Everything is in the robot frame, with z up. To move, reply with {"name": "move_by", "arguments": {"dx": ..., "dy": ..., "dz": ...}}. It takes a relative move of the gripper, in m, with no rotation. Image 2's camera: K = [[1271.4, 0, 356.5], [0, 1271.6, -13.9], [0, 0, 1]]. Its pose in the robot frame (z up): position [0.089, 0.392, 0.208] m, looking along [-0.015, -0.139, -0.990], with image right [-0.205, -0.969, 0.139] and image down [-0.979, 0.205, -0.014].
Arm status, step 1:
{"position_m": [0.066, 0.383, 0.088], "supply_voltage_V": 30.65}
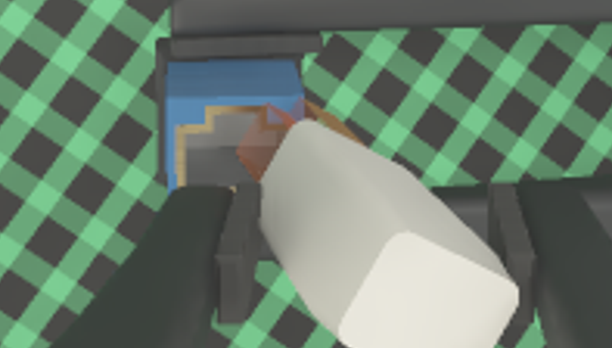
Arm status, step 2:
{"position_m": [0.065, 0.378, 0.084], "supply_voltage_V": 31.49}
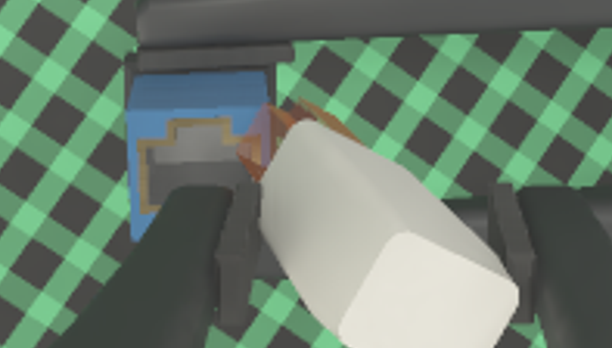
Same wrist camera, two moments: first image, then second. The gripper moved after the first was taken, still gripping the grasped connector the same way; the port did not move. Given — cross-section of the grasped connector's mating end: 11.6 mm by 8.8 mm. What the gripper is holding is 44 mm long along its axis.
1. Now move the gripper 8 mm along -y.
{"name": "move_by", "arguments": {"dx": 0.000, "dy": -0.008, "dz": 0.000}}
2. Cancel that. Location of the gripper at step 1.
[0.066, 0.383, 0.088]
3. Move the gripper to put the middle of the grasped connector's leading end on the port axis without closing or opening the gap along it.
{"name": "move_by", "arguments": {"dx": -0.001, "dy": 0.011, "dz": -0.001}}
